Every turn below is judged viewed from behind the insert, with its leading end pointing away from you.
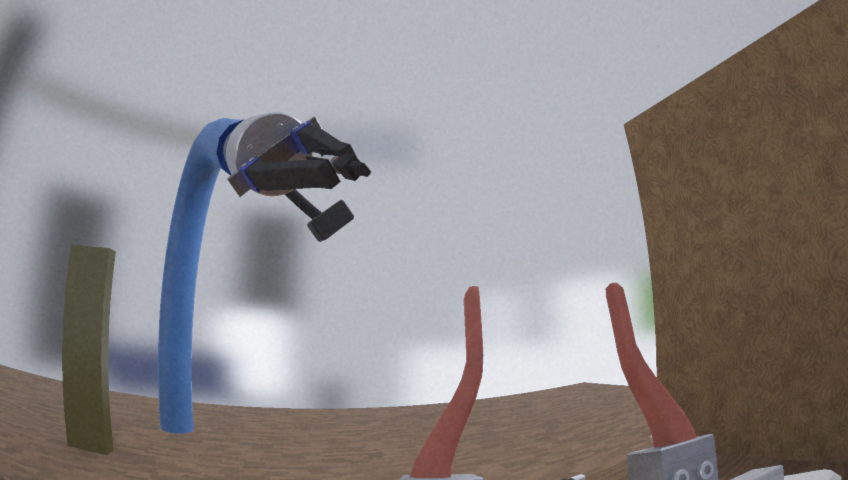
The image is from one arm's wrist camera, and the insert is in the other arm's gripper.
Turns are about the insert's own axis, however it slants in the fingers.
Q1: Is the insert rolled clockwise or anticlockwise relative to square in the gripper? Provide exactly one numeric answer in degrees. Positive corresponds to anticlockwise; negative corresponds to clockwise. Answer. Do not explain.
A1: -10
